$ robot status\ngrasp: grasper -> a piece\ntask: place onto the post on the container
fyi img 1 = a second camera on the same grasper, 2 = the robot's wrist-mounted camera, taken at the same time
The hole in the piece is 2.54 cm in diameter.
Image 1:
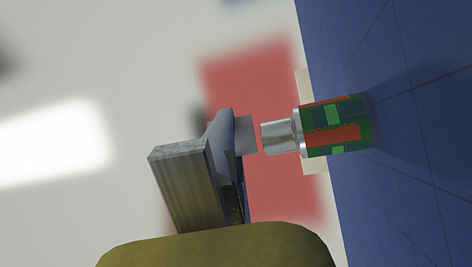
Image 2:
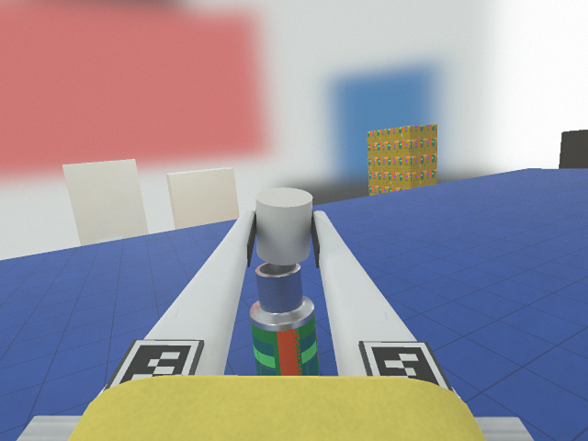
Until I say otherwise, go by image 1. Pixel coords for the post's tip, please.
(264, 139)

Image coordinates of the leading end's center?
(254, 133)

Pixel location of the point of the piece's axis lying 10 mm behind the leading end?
(240, 135)

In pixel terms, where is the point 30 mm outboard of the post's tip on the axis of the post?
(224, 146)

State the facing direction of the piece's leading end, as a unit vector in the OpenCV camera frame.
[0.98, -0.18, -0.06]

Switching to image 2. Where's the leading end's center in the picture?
(283, 251)

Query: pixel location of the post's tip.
(277, 267)

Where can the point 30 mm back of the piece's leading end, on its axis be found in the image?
(284, 198)

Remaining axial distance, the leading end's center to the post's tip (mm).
6.9 mm

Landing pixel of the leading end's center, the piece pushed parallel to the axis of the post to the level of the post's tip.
(284, 263)

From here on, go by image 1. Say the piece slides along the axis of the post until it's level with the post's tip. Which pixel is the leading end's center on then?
(263, 131)

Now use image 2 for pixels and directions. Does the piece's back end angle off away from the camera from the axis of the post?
No

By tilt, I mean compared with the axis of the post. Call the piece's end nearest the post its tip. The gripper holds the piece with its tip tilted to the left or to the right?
The tip is tilted to the left.

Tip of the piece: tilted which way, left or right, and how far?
5° to the left

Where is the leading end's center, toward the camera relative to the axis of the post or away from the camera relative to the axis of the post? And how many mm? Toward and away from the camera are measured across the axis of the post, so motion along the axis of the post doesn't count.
Away, 4.7 mm

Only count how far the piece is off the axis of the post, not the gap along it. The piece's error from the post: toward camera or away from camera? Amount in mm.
Away from camera, 4.7 mm.

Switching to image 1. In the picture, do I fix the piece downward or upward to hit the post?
Fix it downward in the picture.

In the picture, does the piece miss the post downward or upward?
It misses upward in the picture.
